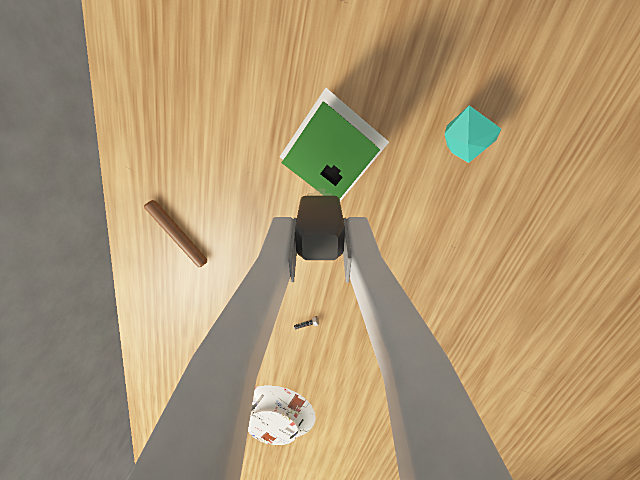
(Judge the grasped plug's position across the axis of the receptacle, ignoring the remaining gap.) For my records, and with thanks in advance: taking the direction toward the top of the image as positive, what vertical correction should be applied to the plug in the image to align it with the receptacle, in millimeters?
+4.4 mm
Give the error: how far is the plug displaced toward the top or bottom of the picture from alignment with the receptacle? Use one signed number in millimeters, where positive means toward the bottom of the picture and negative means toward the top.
+4.4 mm
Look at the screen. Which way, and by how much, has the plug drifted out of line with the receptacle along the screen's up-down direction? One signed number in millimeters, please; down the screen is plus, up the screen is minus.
+4.4 mm
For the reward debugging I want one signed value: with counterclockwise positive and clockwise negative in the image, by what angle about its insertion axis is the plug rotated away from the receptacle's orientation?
37°
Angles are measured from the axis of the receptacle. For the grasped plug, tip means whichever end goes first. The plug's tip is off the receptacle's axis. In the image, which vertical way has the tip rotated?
Up
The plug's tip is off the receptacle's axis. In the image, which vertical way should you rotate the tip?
Down
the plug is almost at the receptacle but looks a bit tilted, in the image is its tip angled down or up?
its tip is angled up.
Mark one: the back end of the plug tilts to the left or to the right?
right
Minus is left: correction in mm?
3.4 mm
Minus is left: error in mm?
-3.4 mm
